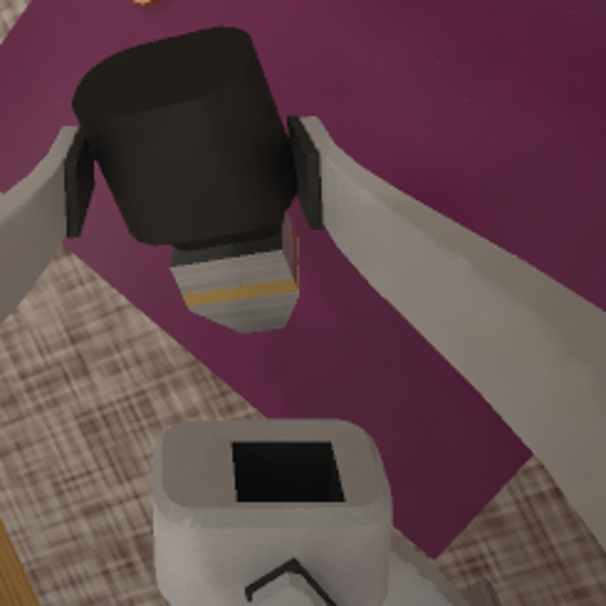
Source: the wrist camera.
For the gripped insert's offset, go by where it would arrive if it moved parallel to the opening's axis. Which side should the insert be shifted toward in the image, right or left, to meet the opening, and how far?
Right, 5 mm

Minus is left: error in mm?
-5 mm

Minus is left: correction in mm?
5 mm

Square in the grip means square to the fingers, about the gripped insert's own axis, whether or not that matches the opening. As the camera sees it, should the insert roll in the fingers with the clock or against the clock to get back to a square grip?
against the clock

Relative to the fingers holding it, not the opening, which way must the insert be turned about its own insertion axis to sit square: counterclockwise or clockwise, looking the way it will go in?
Counterclockwise

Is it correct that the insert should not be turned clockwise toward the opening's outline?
Yes

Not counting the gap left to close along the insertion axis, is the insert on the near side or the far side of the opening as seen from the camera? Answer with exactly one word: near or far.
near

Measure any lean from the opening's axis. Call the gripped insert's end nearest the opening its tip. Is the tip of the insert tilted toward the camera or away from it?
away

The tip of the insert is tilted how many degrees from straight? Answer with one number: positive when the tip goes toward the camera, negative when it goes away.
-11°

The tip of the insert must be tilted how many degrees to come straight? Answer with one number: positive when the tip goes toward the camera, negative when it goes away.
+11°

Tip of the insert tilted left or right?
Right

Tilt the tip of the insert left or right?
Left
